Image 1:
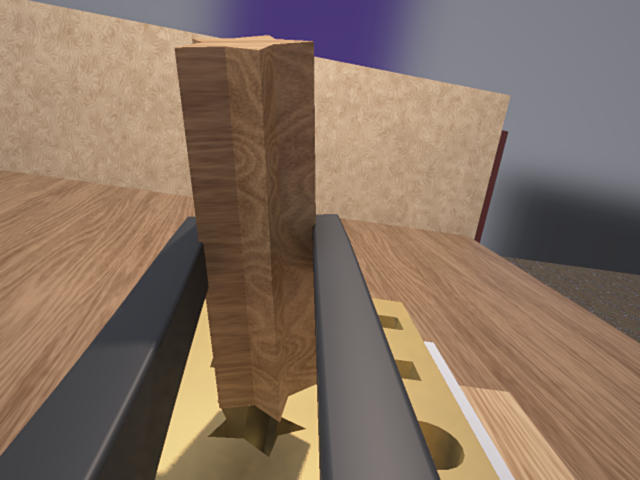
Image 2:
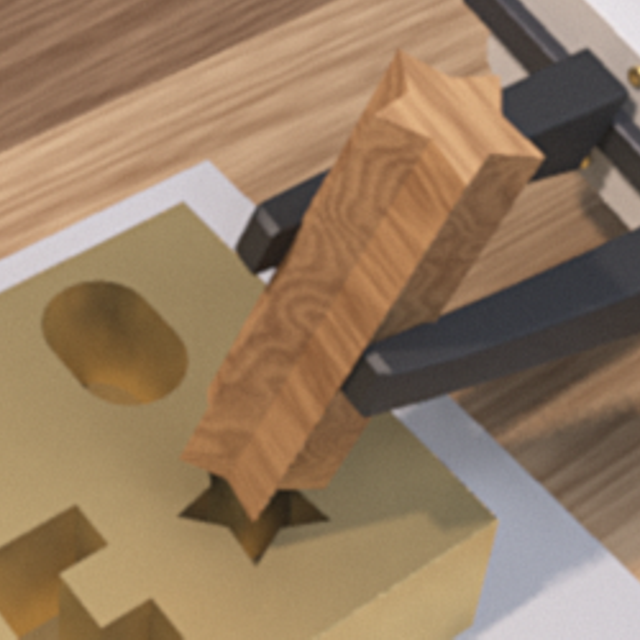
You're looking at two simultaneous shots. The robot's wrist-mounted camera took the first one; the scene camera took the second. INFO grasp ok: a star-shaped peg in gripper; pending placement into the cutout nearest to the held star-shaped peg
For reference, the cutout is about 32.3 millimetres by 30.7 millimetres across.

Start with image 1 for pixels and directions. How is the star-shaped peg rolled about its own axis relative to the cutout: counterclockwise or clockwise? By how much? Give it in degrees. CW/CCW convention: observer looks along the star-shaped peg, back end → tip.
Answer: 0°
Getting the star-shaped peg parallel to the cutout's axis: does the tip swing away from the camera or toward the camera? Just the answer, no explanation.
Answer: Toward
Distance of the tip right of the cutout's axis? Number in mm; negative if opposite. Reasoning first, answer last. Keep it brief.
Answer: Tip at (265, 385), cutout at (255, 422)
Gap along the axis ≈ 13.6 mm
Pushed straight in, it lands at (259, 422)
Its miss has a component of 4.5 px right
Scale that way ≈ 3.1 px/mm
Offset = 4.5 / 3.1 = 1.5 mm
Answer: 1.5
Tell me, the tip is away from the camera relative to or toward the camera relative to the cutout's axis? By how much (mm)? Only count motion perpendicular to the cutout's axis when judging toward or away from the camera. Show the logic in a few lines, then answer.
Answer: Image 1: tip at (265, 385), cutout at (255, 422)
Image 2: tip at (251, 453), cutout at (253, 497)
Let g be the gap along the axis, d the offset away from image 1's camera, and s the offset to the right in image 1
s ≈ 1.4 mm
In image 1 it looks 11.5 mm out along the axis: 0.83 g + 0.56 d = 11.5
In image 2 it looks 8.6 mm out along the axis: 0.59 g - 0.54 d + 0.6 s = 8.6
Solving: g = 13.6 mm, d = 0.4 mm
Answer: Away, 0.4 mm
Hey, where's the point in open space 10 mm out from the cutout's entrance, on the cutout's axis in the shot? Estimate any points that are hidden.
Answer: (259, 395)
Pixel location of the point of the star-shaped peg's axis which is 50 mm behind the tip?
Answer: (256, 245)
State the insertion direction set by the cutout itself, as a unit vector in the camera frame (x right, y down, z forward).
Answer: [-0.17, 0.96, 0.24]
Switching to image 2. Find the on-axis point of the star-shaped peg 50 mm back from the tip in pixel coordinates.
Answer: (342, 303)
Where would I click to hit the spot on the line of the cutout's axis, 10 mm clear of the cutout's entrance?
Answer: (256, 468)
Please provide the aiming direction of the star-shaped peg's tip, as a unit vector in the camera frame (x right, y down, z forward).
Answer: [-0.31, 0.70, 0.64]
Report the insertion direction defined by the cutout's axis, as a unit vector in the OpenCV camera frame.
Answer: [-0.04, 0.76, 0.65]
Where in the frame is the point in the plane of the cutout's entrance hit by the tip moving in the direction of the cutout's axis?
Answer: (247, 493)
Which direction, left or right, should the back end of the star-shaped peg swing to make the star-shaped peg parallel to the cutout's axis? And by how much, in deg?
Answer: Left, 16°
